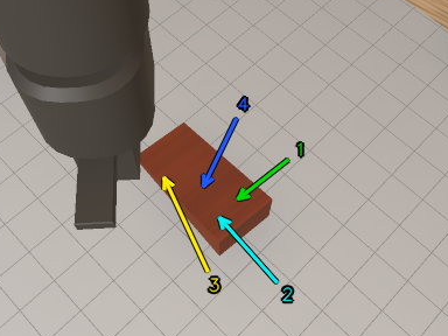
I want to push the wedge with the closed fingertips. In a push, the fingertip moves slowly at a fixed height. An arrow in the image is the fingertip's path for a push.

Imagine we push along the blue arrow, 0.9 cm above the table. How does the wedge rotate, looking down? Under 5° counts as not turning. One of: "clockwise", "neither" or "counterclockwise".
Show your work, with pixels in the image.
The push goes from (236, 119) to (203, 185).
In the image, it goes mostly down.
The center of mass is at (211, 193).
The push's line passes left of the center of mass.
Pushing down, left of the center of mass, turns it counterclockwise.
Answer: counterclockwise
